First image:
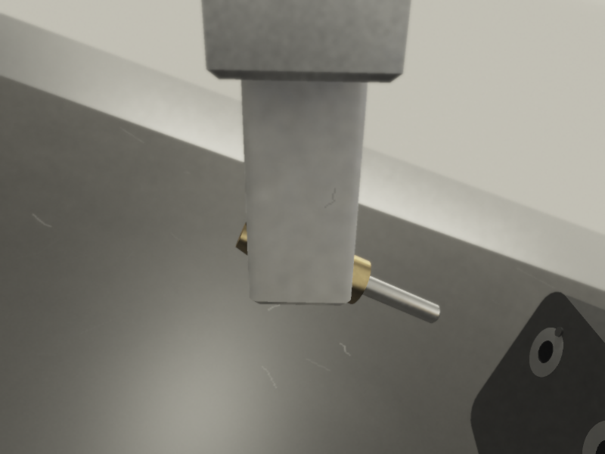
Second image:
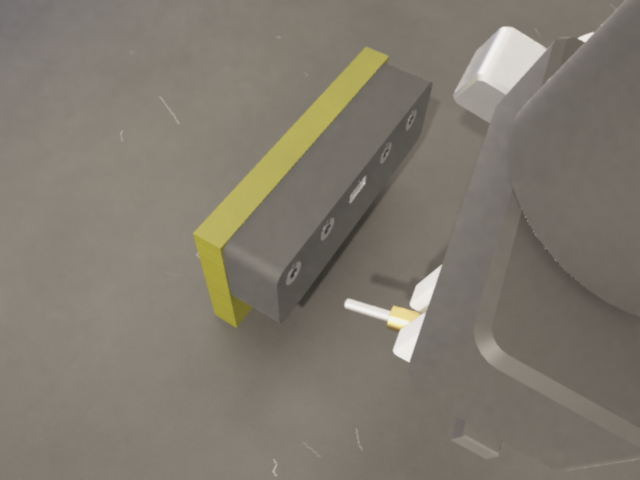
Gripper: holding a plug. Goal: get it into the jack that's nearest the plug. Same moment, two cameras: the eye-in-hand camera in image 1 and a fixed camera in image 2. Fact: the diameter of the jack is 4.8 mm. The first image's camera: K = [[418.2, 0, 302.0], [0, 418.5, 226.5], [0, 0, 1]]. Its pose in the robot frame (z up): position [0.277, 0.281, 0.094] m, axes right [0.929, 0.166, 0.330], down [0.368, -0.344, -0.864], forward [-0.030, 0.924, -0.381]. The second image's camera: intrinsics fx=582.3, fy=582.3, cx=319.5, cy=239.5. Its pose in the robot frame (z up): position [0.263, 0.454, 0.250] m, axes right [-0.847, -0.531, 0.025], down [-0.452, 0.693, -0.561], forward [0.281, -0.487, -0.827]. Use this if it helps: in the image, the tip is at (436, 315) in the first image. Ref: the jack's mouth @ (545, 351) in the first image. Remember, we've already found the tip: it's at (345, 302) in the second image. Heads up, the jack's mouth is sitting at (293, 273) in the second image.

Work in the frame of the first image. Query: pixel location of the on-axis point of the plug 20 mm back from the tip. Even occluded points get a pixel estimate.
(350, 278)
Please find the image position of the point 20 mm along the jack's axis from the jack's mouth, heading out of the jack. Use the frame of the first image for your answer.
(453, 315)
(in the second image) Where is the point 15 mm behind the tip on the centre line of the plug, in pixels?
(383, 314)
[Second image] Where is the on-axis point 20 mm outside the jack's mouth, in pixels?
(337, 298)
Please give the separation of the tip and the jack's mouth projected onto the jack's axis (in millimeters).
23.2
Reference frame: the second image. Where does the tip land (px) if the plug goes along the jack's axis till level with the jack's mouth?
(294, 274)
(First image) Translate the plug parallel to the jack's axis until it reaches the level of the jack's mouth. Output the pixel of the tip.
(543, 357)
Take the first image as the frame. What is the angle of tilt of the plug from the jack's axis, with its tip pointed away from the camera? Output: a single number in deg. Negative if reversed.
12
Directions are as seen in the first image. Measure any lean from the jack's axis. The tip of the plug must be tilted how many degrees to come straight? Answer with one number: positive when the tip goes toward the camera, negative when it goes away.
+12°
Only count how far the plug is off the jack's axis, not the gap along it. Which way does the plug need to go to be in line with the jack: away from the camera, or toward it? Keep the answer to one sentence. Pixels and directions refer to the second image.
It needs to go toward the camera.
